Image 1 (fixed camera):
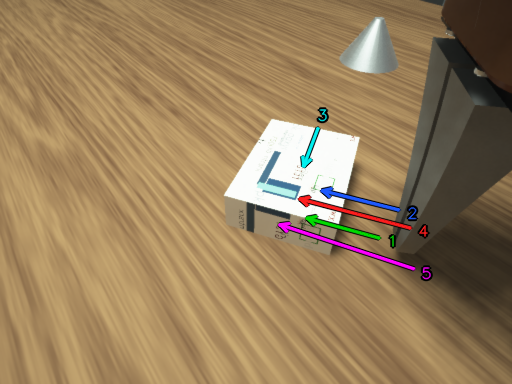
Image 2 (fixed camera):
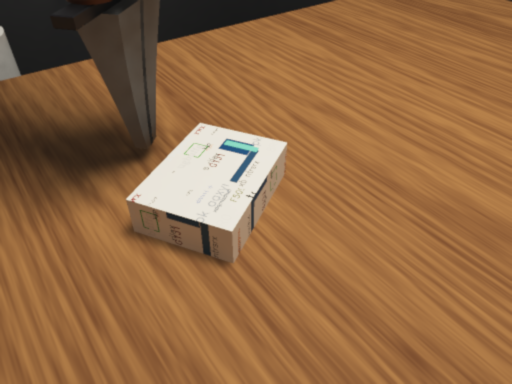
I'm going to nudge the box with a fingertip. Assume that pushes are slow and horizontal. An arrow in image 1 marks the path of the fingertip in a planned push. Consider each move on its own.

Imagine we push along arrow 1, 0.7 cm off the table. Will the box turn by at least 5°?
Yes

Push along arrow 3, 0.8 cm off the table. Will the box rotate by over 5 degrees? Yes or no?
No

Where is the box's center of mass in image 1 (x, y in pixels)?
(296, 178)
